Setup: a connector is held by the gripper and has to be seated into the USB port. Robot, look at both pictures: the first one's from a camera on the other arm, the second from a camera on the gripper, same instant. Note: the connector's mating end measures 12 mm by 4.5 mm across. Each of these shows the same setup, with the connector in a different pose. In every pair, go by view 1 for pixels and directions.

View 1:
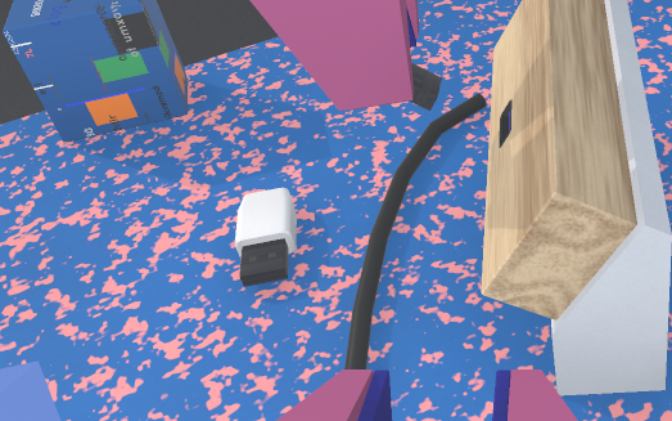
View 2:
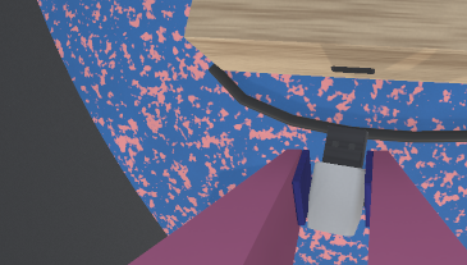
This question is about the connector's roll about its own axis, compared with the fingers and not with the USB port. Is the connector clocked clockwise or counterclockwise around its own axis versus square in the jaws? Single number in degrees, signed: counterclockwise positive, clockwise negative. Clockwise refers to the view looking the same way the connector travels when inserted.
11
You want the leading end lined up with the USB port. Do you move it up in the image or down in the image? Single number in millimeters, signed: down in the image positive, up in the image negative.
0.0
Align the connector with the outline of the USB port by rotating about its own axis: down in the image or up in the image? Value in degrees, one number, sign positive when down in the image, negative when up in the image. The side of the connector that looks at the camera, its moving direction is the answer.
11
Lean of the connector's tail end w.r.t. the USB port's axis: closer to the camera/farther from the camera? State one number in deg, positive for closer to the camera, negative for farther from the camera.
-5
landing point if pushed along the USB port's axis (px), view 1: (505, 123)
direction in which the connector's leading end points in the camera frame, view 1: [0.88, 0.42, 0.24]

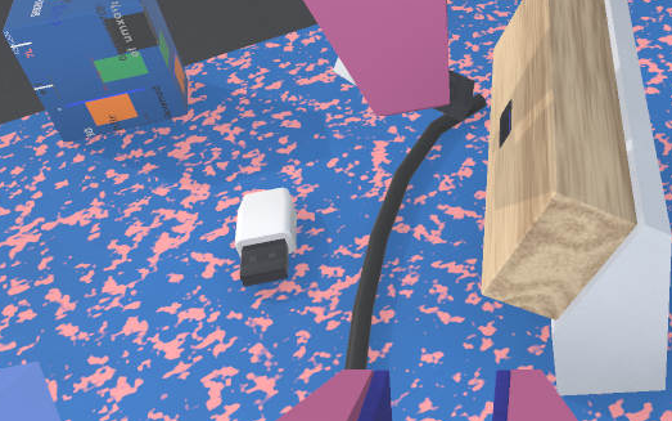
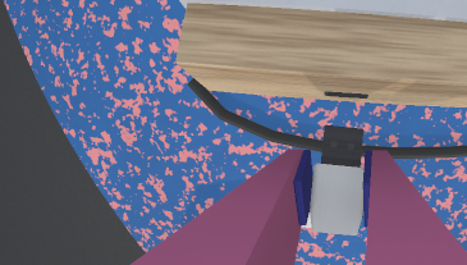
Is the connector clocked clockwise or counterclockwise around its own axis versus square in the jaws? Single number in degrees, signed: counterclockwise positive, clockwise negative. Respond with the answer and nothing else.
-7
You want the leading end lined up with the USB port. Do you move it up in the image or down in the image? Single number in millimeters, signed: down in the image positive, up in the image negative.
1.6
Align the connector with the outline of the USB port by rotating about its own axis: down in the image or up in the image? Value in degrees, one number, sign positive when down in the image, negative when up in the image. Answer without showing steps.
-1
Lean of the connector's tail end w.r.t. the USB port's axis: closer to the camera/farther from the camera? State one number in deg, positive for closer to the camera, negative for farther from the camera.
-2
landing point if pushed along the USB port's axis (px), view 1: (508, 117)
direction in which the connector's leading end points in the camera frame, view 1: [0.89, 0.37, 0.27]

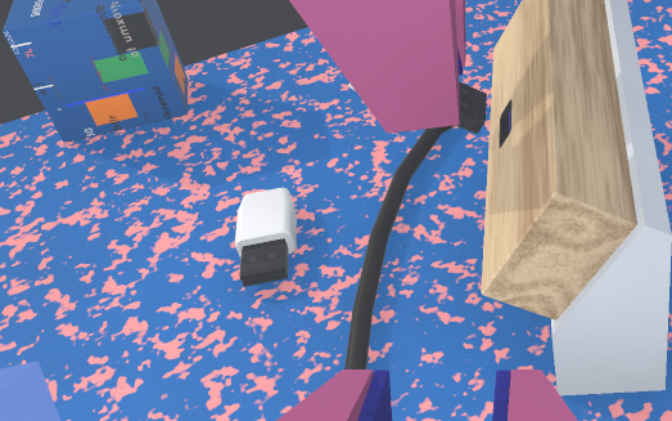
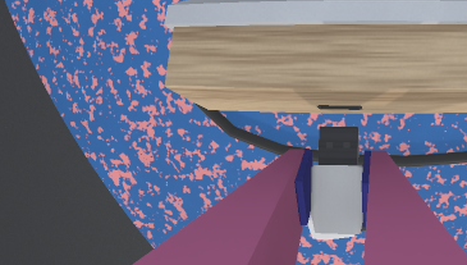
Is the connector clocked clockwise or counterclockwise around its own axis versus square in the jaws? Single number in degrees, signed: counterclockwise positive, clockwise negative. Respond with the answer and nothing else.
0
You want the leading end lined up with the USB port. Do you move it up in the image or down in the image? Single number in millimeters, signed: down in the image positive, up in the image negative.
0.0
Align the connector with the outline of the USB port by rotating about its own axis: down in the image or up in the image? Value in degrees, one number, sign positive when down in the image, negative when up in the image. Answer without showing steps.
0
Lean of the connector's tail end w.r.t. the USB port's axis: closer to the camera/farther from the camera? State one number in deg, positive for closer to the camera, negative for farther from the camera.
0
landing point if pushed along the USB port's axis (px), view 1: (505, 123)
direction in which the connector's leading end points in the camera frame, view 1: [0.88, 0.35, 0.31]
